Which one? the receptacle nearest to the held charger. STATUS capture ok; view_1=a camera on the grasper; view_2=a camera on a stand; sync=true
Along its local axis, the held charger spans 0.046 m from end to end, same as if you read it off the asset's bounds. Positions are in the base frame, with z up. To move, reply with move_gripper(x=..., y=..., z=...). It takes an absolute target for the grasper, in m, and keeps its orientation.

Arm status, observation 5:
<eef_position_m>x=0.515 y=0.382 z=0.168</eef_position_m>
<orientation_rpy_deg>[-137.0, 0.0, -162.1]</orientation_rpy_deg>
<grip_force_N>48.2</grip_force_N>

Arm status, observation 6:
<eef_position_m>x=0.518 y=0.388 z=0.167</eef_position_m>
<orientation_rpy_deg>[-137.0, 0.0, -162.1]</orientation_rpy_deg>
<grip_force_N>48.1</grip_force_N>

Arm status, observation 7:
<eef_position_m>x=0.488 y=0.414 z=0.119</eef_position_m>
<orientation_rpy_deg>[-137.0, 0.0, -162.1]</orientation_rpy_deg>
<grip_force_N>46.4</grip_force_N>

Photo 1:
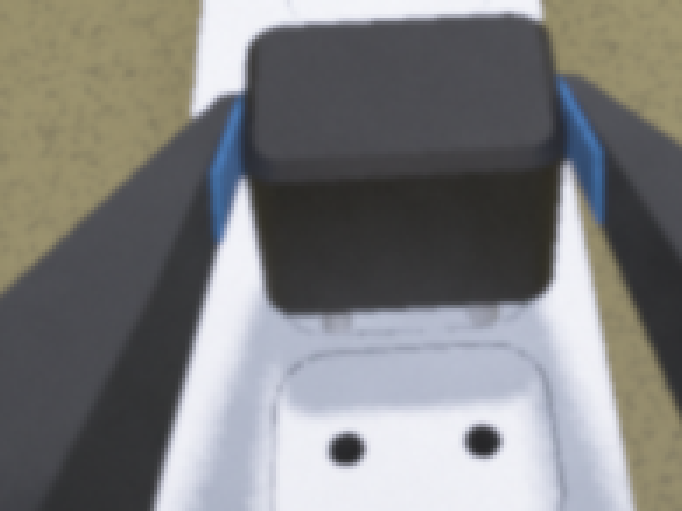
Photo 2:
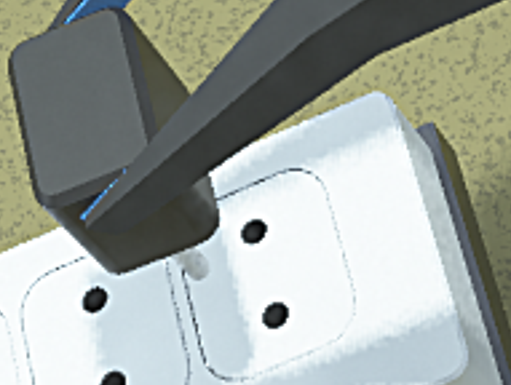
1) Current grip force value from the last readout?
46.4 N
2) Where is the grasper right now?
x=0.488 y=0.414 z=0.119
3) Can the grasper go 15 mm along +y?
move_gripper(x=0.488, y=0.429, z=0.119)
